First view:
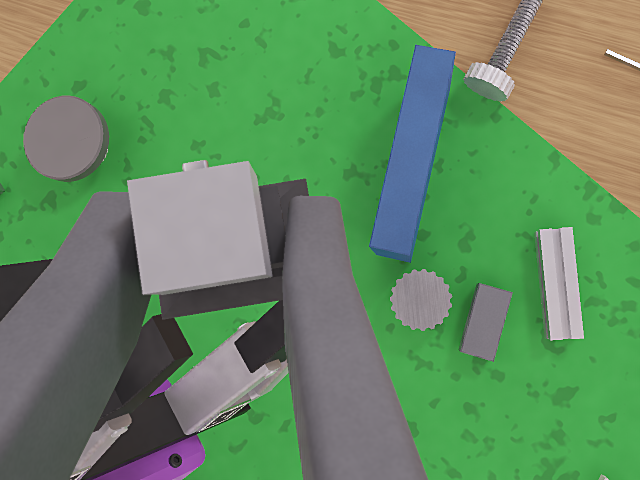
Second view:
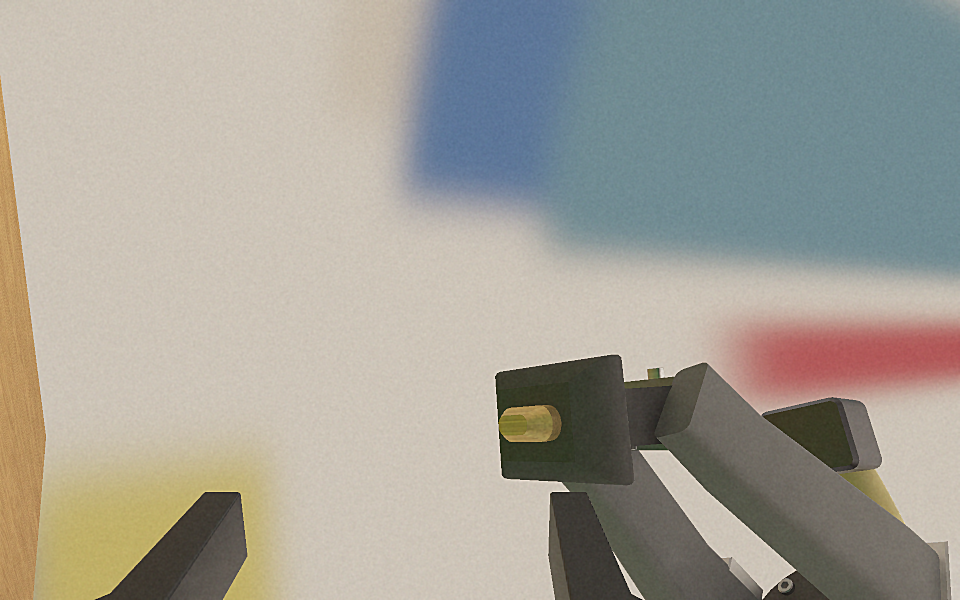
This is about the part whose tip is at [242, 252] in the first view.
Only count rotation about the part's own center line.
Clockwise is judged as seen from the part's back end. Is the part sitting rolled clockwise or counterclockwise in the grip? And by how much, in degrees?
11° counterclockwise
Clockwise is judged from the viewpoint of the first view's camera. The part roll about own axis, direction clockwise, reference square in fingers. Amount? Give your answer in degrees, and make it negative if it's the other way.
-11
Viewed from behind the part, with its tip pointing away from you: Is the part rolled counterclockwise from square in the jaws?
yes
